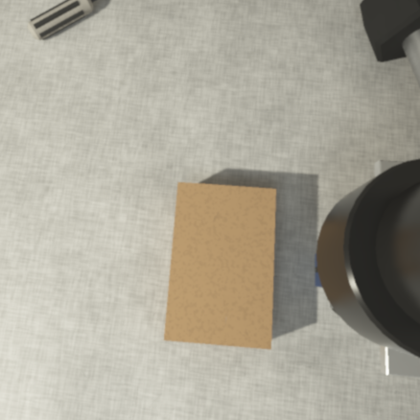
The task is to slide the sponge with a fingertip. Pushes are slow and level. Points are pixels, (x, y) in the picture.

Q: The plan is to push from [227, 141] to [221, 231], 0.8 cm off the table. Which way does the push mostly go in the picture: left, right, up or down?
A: down

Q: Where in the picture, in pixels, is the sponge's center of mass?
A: [220, 262]

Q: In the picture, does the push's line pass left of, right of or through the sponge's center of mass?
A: Through it

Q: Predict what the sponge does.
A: It slides along with almost no turn.
